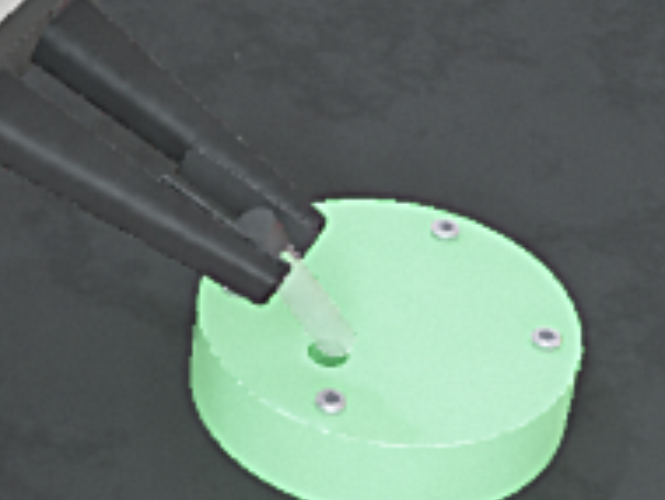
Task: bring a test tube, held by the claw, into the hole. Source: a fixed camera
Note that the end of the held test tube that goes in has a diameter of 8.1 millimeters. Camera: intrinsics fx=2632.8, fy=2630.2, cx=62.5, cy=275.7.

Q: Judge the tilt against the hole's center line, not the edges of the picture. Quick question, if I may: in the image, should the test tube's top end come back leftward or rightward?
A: It should come back 33° rightward.

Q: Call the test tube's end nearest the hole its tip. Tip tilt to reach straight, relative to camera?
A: 11° toward the camera.

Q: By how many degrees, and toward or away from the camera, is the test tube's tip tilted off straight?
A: 11 degrees, away from the camera.

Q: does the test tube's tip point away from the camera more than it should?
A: yes

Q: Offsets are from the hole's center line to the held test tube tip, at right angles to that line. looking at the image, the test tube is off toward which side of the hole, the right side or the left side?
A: the right side

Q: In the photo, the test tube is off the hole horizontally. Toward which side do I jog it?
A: The left side

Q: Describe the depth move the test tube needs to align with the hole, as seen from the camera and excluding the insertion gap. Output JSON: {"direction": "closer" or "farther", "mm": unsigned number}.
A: {"direction": "farther", "mm": 8.0}

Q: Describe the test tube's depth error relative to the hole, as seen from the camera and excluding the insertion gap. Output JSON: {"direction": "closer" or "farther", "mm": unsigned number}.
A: {"direction": "closer", "mm": 8.0}

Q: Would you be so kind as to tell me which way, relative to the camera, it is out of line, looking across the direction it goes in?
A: Toward the camera
